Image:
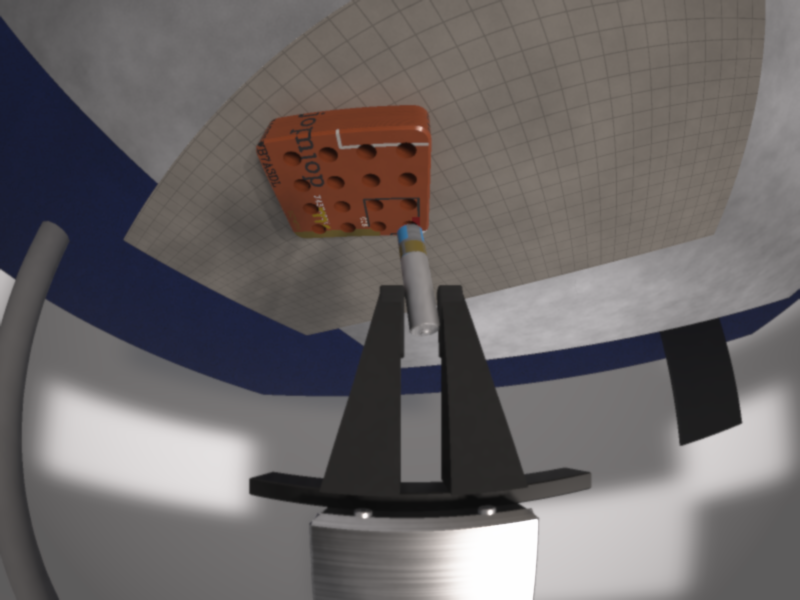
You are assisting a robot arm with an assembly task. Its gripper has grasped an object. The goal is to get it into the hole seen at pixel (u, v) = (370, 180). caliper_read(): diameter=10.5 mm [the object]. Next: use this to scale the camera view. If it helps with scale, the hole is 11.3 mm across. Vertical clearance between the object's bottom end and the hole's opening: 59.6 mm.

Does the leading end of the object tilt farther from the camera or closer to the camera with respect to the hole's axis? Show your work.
Leading end at (409, 232)
30 mm back along its center line: (419, 295)
If it were straight, that would be at (409, 297)
The difference has a component of 2.3 px closer to the camera
At about 1.31 px/mm, that's 2.3 / 1.31 = 1.8 mm
Its tail end leans asin(1.8 / 30) = 3° that way, so its leading end points farther from the camera
=> Farther
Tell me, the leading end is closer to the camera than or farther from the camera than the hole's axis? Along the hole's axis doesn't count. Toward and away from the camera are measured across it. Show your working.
Leading end at (409, 232), hole at (370, 180)
Gap along the axis ≈ 59.6 mm
Pushed straight in, it lands at (409, 147)
Its miss has a component of 36.0 px closer to the camera
Scale that way ≈ 1.35 px/mm
Offset = 36.0 / 1.35 = 26.7 mm
=> Closer
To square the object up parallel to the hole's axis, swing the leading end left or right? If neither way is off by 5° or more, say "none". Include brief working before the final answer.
Leading end at (409, 232)
30 mm back along its center line: (419, 295)
If it were straight, that would be at (409, 297)
The difference has a component of 9.8 px right
At about 2.77 px/mm, that's 9.8 / 2.77 = 3.5 mm
Its tail end leans asin(3.5 / 30) = 7° that way, so its leading end points left
=> Right
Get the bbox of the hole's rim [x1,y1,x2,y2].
[361, 173, 380, 187]
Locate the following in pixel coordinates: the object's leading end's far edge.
(408, 240)
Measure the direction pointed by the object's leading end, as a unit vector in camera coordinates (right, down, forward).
[-0.12, -0.86, 0.50]
